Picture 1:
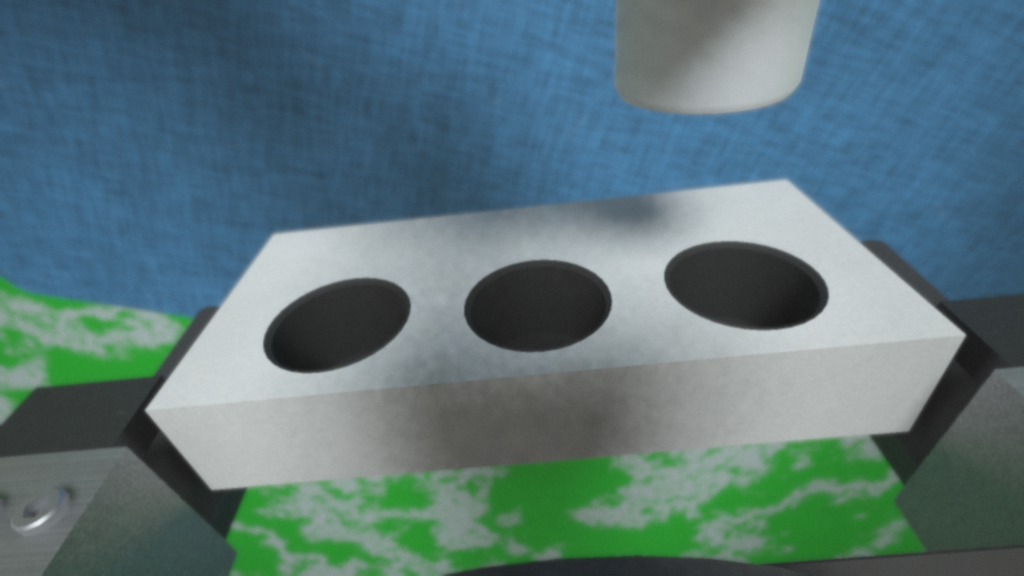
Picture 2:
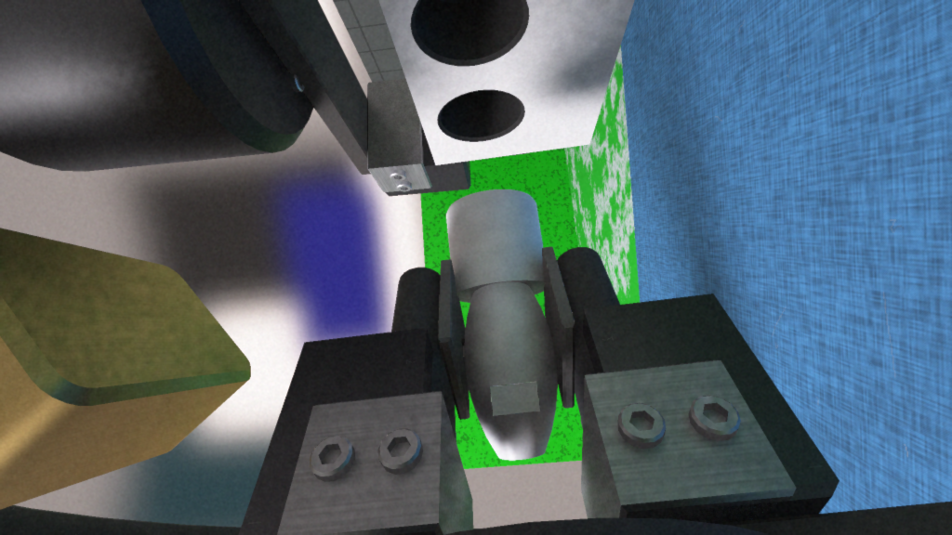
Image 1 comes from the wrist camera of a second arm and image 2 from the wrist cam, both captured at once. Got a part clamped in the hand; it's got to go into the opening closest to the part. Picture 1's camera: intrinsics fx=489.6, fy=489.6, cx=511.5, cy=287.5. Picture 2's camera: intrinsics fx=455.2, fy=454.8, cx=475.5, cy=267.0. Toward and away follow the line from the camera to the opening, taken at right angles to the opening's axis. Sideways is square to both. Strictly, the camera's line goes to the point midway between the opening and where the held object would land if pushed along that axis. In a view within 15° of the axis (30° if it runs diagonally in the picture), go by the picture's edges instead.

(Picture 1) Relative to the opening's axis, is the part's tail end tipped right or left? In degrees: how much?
0 deg
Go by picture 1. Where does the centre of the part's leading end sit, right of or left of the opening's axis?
left
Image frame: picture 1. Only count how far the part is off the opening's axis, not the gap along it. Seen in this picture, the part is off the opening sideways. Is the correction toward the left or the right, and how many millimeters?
Toward the right, 8 mm
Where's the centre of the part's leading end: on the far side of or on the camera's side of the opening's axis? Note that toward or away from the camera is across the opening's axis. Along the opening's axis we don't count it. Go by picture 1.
camera's side
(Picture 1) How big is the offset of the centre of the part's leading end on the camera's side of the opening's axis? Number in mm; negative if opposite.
4
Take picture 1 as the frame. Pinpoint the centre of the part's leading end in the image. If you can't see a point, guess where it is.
[701, 87]
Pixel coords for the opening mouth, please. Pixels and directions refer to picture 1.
[742, 280]
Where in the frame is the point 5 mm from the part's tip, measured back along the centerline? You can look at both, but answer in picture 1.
[707, 38]
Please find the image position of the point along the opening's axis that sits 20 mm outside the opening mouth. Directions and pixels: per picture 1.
[770, 148]
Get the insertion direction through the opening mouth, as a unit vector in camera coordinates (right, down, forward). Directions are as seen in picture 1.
[0.10, 0.80, 0.59]
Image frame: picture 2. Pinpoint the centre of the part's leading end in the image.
[490, 208]
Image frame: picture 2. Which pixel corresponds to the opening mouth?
[481, 118]
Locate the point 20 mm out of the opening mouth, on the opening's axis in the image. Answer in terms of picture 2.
[490, 191]
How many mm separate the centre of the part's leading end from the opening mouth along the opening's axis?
28 mm
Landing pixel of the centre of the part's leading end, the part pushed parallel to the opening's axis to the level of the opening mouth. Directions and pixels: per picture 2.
[476, 94]
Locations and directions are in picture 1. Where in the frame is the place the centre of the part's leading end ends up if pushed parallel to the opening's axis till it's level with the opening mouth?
[677, 288]
